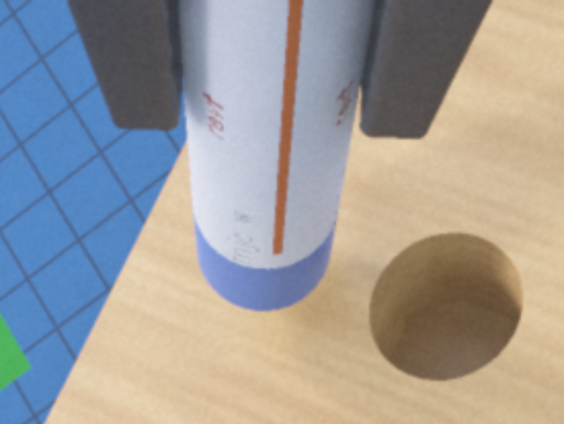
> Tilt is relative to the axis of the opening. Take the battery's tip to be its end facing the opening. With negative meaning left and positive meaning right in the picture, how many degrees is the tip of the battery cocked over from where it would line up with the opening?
-14°
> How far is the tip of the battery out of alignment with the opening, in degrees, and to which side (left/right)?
14 degrees, left
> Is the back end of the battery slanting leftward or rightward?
It slants rightward.
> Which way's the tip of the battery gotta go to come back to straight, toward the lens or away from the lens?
Toward
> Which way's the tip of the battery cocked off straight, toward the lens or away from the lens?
Away
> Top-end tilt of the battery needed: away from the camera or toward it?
The top end needs tilting 6° away from the camera.
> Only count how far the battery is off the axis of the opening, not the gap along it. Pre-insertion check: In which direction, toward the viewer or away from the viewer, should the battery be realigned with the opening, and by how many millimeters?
Toward the viewer, 11 mm
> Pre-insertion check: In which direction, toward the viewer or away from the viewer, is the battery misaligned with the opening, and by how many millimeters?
Away from the viewer, 11 mm
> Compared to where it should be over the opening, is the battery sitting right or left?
left
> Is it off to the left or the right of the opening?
left
